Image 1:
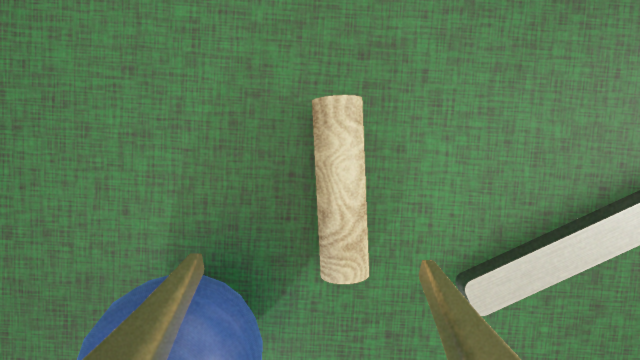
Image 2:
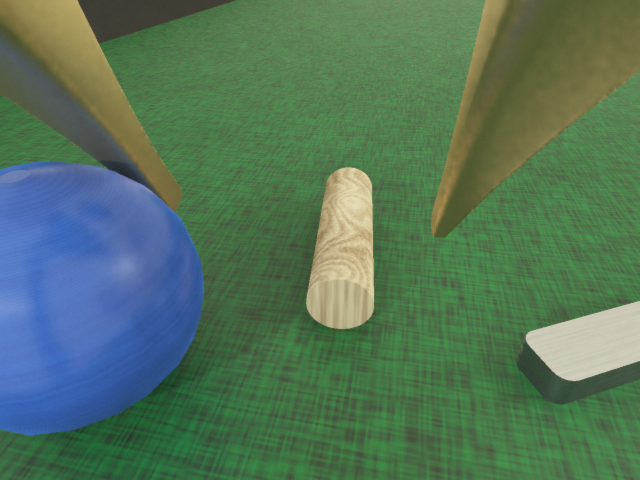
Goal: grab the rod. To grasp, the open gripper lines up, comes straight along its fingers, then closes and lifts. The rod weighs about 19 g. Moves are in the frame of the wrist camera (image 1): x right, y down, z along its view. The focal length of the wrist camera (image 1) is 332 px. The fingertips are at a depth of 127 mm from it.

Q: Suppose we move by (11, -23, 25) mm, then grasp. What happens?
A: It's held firmly, and lifts cleanly.

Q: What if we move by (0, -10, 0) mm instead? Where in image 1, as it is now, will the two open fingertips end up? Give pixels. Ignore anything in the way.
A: (202, 236) and (420, 242)

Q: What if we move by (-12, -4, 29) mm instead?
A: (200, 238) and (377, 243)

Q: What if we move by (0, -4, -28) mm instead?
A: (170, 272) and (447, 279)

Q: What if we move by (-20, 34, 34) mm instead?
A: (186, 314) and (358, 318)
